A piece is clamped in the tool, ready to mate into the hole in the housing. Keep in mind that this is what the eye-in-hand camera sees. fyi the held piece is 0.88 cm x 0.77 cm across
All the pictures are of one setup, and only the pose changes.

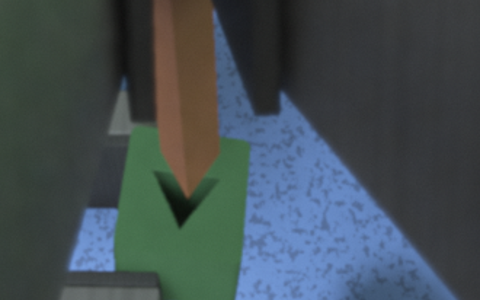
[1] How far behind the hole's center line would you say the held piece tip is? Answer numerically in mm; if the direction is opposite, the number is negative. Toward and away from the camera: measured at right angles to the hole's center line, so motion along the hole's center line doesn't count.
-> -2.6

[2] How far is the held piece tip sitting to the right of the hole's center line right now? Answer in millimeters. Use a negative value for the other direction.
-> 0.6
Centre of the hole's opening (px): (184, 191)

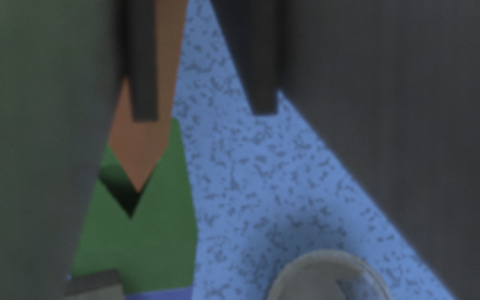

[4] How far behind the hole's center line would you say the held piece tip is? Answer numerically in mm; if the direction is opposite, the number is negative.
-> -1.1

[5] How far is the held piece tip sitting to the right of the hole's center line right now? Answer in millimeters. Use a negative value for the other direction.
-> 1.8
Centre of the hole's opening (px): (126, 181)

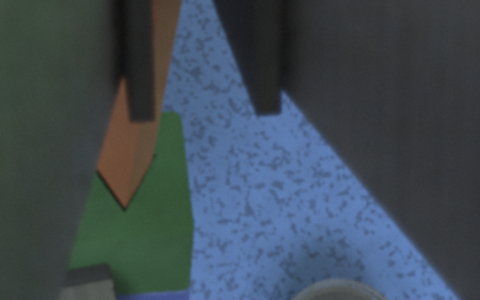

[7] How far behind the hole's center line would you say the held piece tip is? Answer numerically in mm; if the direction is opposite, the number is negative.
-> -1.8

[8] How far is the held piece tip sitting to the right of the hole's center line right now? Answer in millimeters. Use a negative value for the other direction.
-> 0.1
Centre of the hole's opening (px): (122, 173)

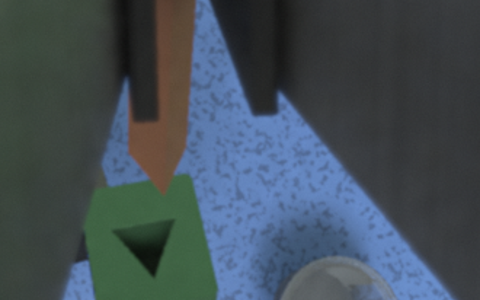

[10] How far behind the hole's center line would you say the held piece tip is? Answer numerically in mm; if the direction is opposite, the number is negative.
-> 0.4

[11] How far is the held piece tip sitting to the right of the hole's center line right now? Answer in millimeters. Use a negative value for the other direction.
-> 2.2
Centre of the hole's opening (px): (146, 241)

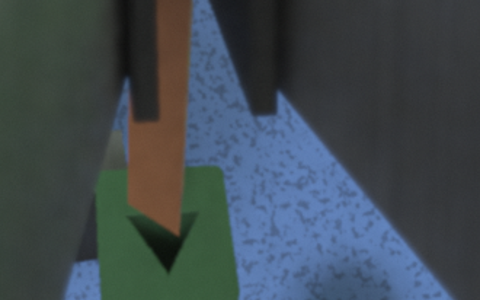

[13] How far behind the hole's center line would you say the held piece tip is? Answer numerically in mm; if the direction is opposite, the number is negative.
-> 0.3

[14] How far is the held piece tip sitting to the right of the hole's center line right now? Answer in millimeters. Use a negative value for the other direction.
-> -0.4
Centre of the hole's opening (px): (164, 233)
